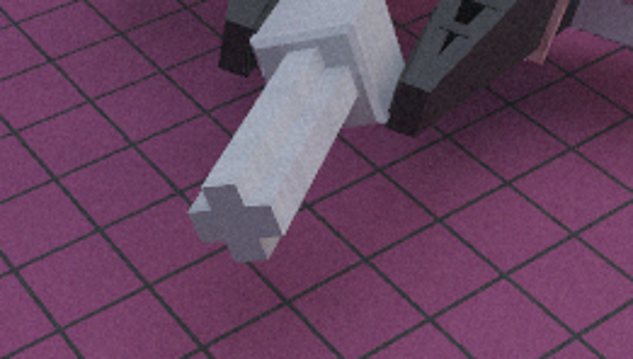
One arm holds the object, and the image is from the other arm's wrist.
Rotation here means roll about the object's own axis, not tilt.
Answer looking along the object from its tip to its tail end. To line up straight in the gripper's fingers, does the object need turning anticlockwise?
No
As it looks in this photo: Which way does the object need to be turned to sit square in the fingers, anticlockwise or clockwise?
Clockwise
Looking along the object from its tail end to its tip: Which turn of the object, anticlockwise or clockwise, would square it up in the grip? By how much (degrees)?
31° anticlockwise
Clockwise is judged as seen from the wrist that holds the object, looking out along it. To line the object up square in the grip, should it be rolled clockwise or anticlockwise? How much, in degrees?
31° anticlockwise
